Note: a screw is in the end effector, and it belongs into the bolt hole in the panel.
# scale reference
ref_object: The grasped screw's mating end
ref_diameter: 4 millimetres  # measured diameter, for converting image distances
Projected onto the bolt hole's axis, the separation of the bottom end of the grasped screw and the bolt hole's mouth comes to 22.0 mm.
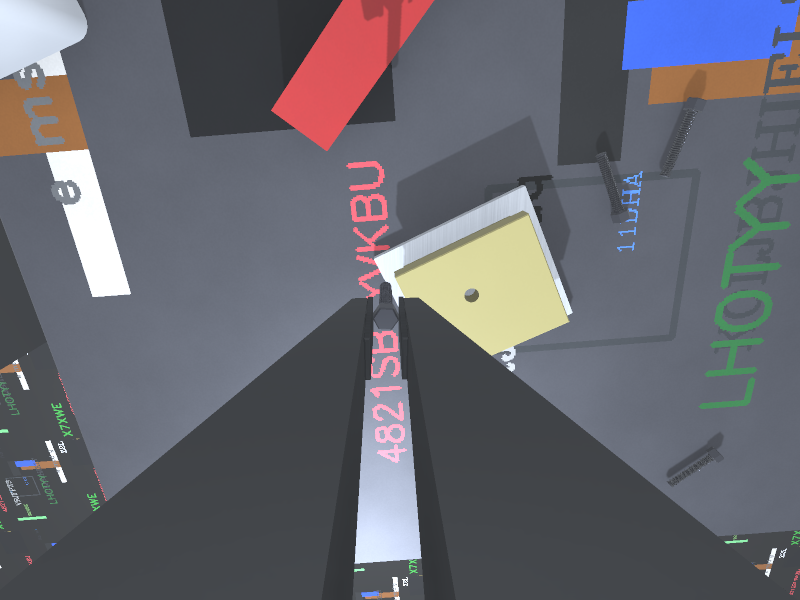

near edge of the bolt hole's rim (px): x=469, y=288
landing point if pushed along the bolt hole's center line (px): x=385, y=269
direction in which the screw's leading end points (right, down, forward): [-0.02, -0.35, 0.94]

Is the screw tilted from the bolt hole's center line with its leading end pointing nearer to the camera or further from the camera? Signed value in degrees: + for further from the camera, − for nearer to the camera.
0

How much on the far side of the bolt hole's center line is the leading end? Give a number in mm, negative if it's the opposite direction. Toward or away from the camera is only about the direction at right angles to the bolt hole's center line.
-20.1
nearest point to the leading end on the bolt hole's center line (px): x=483, y=316
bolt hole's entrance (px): x=471, y=295
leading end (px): x=385, y=287
